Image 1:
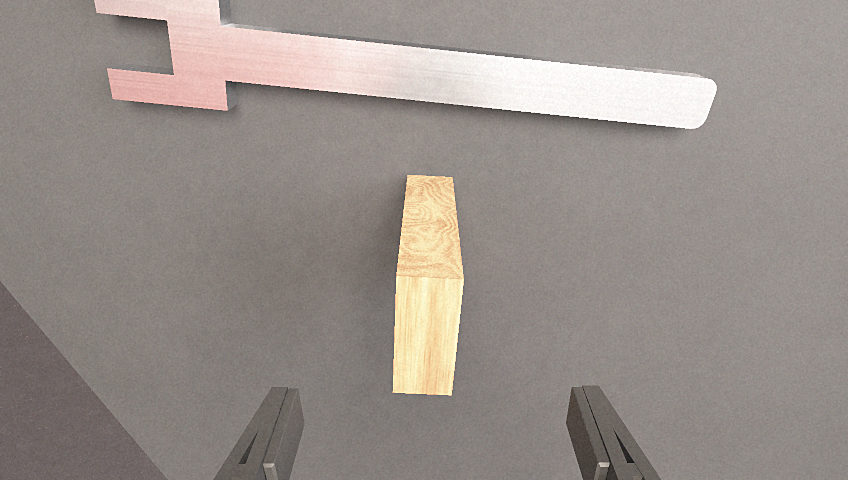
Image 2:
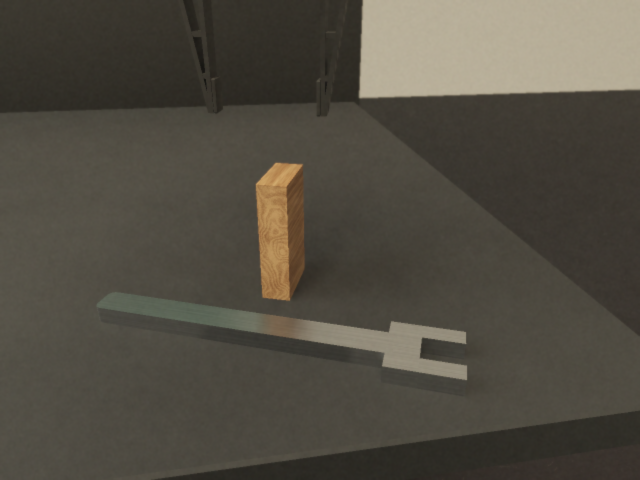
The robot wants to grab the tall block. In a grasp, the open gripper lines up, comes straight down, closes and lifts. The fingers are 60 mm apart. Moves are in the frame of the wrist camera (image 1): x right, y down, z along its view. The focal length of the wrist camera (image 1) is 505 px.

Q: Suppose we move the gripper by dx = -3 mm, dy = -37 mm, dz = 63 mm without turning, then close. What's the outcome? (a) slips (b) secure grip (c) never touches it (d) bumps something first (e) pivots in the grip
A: b
